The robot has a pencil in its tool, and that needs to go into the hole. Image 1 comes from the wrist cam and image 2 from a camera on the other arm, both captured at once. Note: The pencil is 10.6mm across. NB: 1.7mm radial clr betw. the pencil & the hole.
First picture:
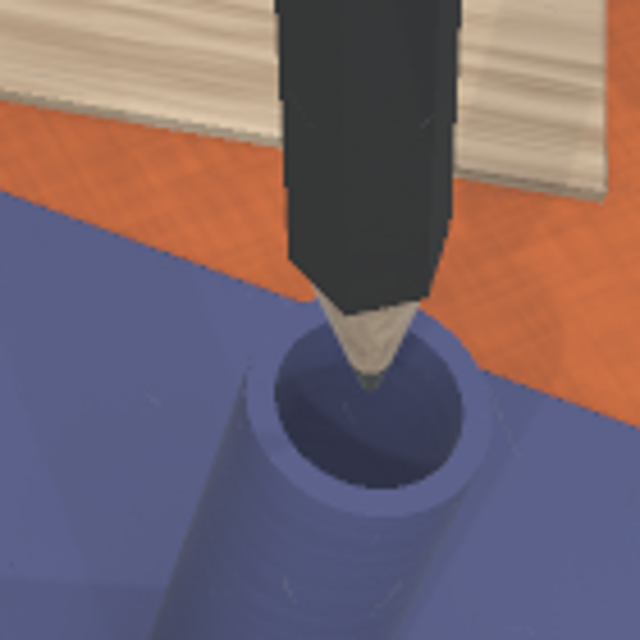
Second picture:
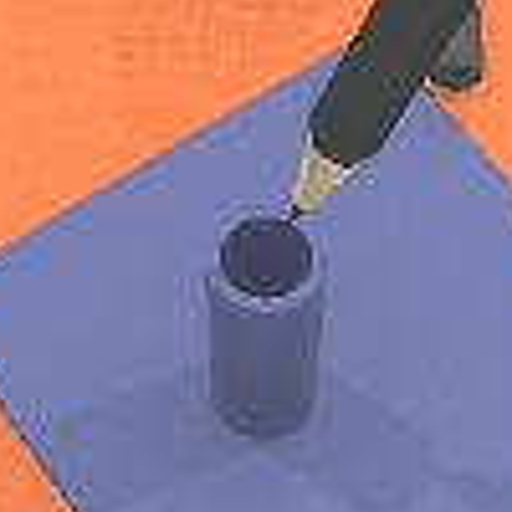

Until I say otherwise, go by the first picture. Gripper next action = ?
Swing the pencil's upper end 9 degrees right and 13 degrees away from the camera, pivoting on its lower end. Move the pencil 4.1 mm away from the camera. Then guide it straight in.
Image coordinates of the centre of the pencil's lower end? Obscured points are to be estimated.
(370, 384)
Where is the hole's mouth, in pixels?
(369, 401)
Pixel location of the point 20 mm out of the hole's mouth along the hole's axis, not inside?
(434, 249)
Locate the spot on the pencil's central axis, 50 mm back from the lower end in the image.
(369, 45)
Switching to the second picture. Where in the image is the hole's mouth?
(266, 257)
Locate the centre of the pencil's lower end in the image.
(291, 219)
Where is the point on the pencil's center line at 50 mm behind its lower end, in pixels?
(408, 26)
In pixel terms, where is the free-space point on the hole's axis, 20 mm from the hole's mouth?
(267, 187)
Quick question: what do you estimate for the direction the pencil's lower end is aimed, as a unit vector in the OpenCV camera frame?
[-0.29, 0.45, 0.85]
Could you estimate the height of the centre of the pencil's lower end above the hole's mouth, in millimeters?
8.2 mm
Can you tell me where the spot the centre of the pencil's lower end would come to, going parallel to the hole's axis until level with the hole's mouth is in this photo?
(290, 246)
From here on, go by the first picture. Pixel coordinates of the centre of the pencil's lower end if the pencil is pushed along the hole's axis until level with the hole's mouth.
(345, 444)
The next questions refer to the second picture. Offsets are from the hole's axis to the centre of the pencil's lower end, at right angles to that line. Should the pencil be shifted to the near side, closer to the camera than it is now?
Yes
